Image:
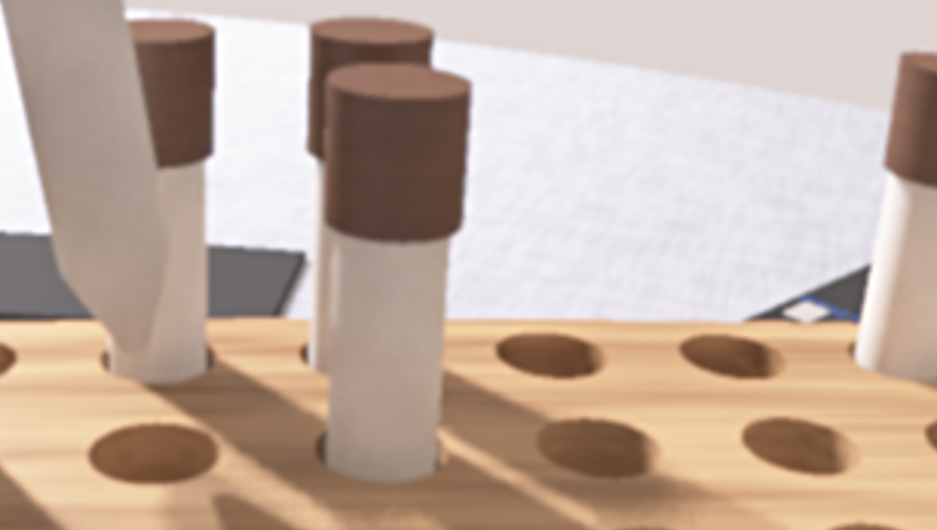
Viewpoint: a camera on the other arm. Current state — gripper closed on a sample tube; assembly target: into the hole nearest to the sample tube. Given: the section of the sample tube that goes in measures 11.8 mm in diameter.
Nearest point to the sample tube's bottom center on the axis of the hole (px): (151, 365)
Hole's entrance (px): (154, 452)
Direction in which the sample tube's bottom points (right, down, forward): [0.13, 0.81, 0.58]
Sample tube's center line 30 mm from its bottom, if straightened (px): (129, 71)
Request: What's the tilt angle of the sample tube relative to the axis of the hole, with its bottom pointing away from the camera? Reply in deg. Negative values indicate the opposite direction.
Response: 3.6
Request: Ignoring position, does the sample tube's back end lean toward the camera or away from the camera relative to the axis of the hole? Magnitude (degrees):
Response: Toward, 3.6 degrees
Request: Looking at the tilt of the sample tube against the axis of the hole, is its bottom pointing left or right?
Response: Right
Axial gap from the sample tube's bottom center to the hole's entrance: 10.2 mm
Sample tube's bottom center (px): (135, 347)
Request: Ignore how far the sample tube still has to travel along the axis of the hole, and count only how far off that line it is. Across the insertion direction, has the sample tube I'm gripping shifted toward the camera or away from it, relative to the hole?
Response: It has shifted away from the camera.
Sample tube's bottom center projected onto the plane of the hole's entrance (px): (138, 433)
